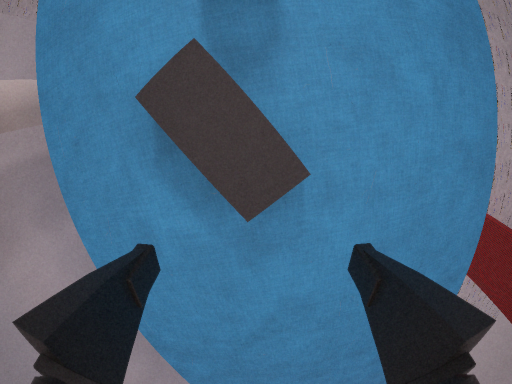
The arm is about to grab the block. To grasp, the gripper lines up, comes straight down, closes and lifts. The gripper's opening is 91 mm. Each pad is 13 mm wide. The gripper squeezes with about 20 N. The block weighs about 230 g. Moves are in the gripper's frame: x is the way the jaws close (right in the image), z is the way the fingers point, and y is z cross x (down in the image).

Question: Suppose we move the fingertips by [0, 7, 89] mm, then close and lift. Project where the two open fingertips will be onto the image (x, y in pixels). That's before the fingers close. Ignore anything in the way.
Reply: [199, 200] and [308, 200]

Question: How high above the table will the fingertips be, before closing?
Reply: 17 mm

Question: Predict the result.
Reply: It slips out as the fingers close.

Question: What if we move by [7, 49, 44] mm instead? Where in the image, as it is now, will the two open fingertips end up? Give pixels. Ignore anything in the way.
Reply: [202, 275] and [324, 274]

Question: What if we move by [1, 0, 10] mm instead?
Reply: [166, 247] and [345, 246]
